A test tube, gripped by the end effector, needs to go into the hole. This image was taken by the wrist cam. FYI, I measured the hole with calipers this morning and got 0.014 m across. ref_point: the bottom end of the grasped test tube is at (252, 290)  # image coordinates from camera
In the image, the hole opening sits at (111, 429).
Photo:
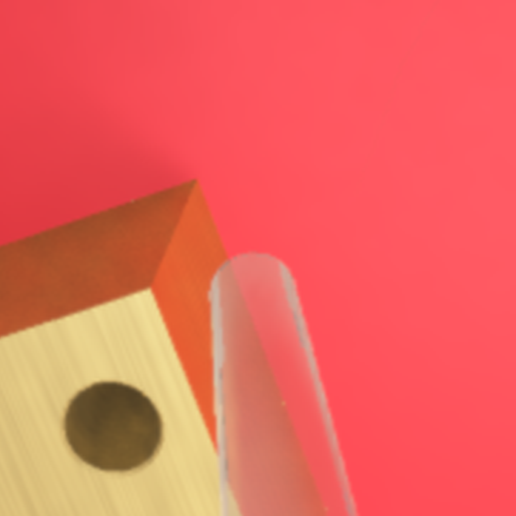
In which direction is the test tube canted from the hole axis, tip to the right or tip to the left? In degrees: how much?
left, 7 degrees
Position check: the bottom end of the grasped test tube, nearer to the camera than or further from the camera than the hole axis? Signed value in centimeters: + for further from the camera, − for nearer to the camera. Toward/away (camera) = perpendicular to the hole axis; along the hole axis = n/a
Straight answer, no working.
-2.9
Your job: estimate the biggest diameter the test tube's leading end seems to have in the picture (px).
77 px
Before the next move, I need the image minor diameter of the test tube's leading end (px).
71 px
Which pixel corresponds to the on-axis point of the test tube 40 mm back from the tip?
(280, 467)
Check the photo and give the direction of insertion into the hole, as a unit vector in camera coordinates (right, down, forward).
[0.07, -0.18, 0.98]
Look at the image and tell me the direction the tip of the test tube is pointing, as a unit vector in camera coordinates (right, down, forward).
[-0.06, -0.20, 0.98]
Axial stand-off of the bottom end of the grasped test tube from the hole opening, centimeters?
0.6 cm
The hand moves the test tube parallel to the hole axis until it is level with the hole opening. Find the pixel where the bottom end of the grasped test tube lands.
(255, 272)
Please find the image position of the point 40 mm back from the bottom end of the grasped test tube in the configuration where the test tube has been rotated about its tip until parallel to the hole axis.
(226, 458)
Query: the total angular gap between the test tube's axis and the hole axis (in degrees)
7 degrees
